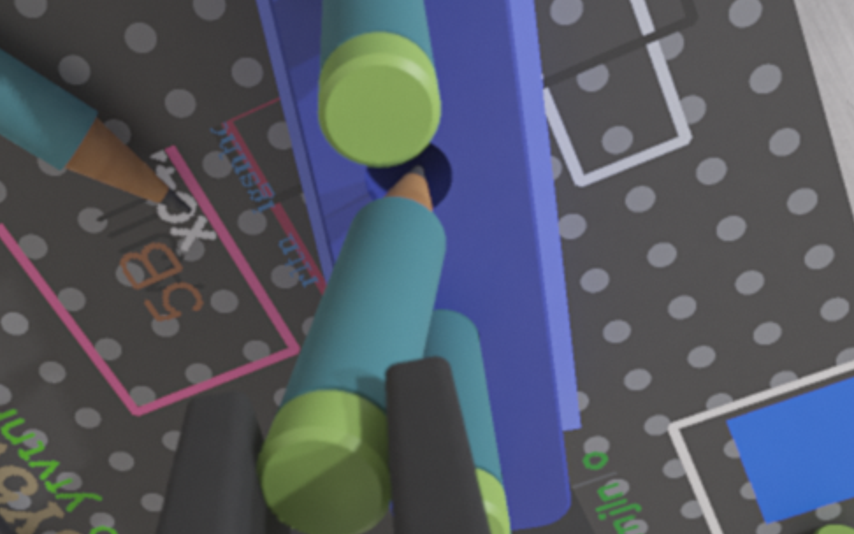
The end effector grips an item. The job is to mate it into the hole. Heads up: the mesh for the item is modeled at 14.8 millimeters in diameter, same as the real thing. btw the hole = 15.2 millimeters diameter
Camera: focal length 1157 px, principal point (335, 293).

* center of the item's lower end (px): (418, 170)
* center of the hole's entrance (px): (408, 177)
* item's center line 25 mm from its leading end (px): (399, 233)
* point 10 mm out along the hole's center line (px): (411, 206)
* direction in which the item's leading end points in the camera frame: [0.18, -0.47, 0.86]
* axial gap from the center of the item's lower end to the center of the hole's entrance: 1.5 mm
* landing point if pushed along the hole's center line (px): (417, 166)
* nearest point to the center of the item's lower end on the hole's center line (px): (409, 181)

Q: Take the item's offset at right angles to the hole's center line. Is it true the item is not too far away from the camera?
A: Yes

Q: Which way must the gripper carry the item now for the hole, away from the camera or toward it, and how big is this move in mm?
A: Away from the camera, 2.0 mm.

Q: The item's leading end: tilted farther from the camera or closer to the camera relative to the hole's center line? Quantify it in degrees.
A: 6° farther

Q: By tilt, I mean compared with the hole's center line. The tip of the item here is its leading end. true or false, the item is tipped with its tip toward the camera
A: false

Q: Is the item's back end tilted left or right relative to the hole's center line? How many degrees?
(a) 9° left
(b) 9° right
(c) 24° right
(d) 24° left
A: a

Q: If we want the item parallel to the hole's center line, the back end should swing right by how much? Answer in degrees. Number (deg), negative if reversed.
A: 9
